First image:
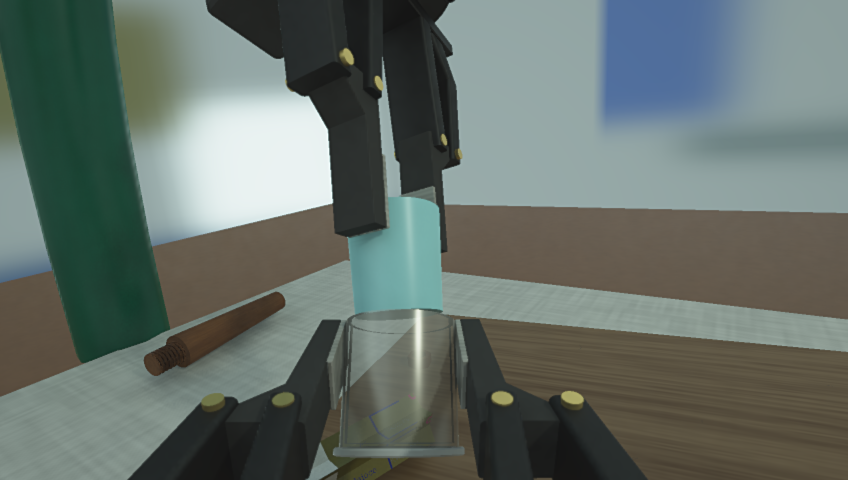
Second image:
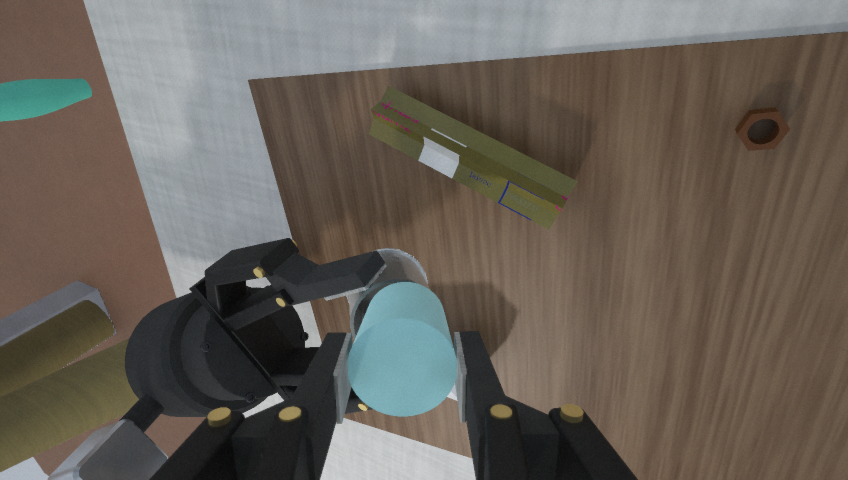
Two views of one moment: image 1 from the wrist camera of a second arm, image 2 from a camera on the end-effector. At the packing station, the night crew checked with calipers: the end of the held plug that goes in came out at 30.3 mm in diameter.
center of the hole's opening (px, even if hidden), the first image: (400, 322)
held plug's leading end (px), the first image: (399, 314)
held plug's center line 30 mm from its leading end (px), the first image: (393, 227)
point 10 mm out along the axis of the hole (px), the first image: (401, 292)
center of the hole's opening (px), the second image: (395, 322)
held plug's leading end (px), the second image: (405, 318)
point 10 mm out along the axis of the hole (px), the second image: (398, 333)
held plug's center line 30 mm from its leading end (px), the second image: (402, 360)
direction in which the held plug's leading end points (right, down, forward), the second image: [0.00, -0.28, 0.96]
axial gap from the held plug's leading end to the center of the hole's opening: 0.36 cm
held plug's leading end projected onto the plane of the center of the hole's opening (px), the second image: (404, 314)
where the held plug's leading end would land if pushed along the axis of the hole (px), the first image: (399, 325)
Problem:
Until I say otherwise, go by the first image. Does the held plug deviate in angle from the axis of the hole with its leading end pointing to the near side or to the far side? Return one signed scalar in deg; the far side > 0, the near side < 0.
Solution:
8
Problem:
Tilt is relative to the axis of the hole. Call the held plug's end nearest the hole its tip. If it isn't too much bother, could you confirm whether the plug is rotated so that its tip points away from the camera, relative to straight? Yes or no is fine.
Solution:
Yes
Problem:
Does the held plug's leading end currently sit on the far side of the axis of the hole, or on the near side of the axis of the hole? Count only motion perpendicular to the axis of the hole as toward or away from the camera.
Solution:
far side
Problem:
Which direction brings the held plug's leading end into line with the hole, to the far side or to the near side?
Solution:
near side
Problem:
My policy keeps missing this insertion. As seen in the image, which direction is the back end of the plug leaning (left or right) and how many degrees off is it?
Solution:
Left, 4 degrees
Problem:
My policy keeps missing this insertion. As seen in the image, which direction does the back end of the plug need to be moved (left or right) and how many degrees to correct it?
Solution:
Right, 4 degrees
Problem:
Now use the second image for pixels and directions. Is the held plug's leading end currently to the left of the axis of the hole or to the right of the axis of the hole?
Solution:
right
